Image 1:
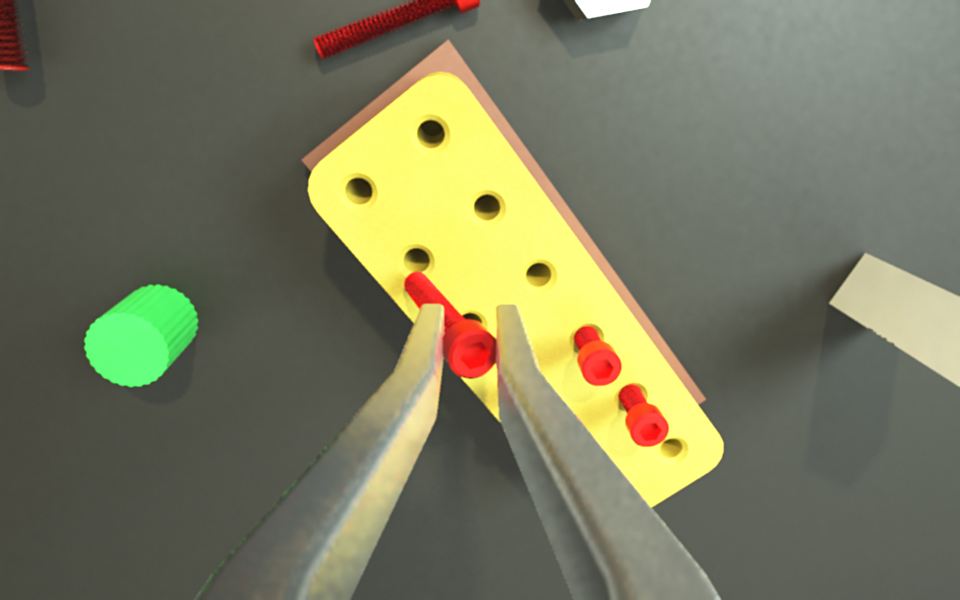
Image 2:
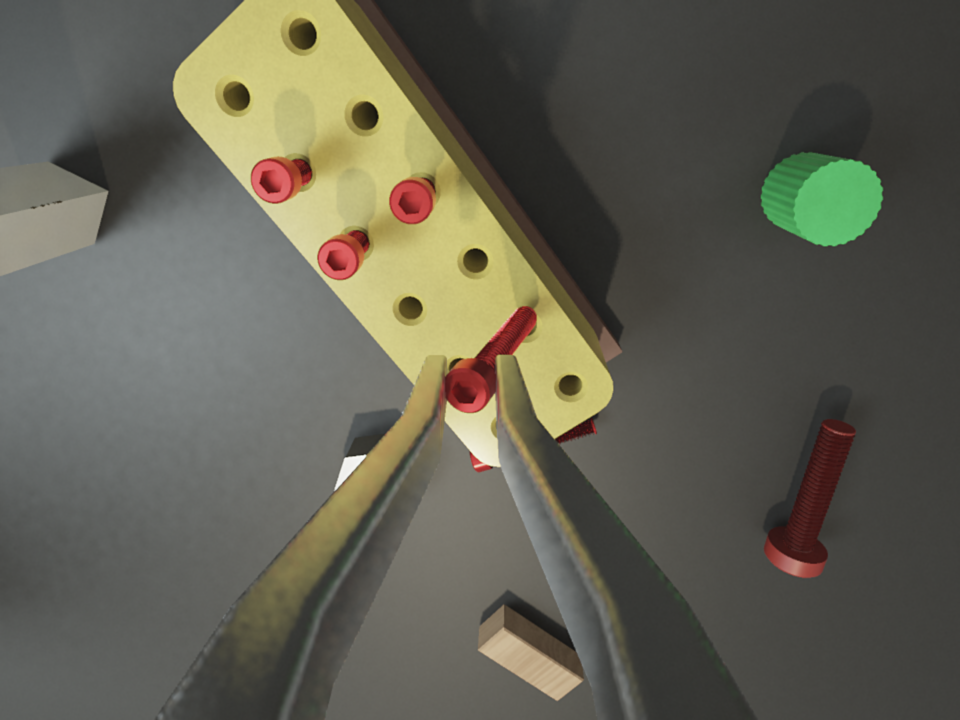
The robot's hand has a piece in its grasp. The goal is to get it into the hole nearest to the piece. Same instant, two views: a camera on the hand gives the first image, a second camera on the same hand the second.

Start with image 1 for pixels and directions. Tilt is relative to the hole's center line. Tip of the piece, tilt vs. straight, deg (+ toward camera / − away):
-3°

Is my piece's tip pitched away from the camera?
Yes.

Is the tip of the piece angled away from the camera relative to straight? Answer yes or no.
yes

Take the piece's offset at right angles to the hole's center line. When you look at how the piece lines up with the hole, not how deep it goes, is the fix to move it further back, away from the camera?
No

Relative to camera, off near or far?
Far

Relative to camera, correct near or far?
Near

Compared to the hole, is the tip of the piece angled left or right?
Left.
